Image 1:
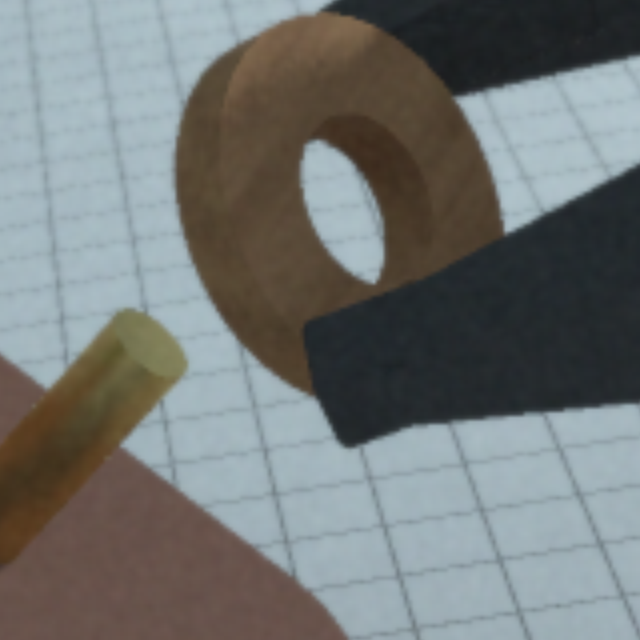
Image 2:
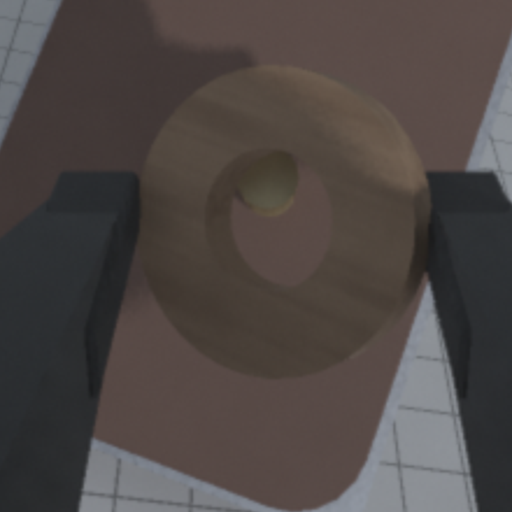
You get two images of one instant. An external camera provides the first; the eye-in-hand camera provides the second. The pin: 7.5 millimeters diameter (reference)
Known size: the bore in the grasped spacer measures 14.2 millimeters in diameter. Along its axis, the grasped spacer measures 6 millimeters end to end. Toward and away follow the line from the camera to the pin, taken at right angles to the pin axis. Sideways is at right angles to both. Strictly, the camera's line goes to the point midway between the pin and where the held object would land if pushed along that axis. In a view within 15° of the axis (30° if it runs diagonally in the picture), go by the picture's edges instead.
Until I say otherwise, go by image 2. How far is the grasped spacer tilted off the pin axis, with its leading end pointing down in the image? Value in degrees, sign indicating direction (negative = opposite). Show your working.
Leading end at x=290, y=217
10 mm back along its center line: x=246, y=221
If it were straight, that would be at x=292, y=213
The difference has a component of 8.4 px down in the image
At about 10.6 px/mm, that's 8.4 / 10.6 = 0.8 mm
Its back end leans asin(0.8 / 10) = 5° that way, so its leading end points up in the image
Final answer: -5

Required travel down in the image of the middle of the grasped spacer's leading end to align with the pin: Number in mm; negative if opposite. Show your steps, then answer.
Leading end at x=290, y=217, pin at x=267, y=176
Gap along the axis ≈ 15.9 mm
Pushed straight on, it lands at x=289, y=222
Its miss has a component of 46.3 px down in the image
Scale that way ≈ 8.4 px/mm
Offset = 46.3 / 8.4 = 5.5 mm
Final answer: -5.5

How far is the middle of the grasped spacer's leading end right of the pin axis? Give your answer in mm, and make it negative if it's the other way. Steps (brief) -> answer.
Leading end at x=290, y=217, pin at x=267, y=176
Gap along the axis ≈ 15.9 mm
Pushed straight on, it lands at x=289, y=222
Its miss has a component of 21.6 px right
Scale that way ≈ 8.35 px/mm
Offset = 21.6 / 8.35 = 2.6 mm
Final answer: 2.6
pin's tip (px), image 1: x=150, y=343
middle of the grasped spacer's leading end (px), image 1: x=320, y=221
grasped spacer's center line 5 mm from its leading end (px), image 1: x=362, y=201
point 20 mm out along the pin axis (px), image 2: x=265, y=160
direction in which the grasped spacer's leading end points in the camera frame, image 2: [0.44, 0.08, 0.90]
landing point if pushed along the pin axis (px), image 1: x=201, y=350

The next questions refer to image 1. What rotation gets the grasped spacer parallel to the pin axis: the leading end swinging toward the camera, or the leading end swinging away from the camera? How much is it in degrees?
21° toward

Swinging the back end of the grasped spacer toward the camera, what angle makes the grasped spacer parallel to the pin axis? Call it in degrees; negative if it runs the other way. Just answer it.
-21
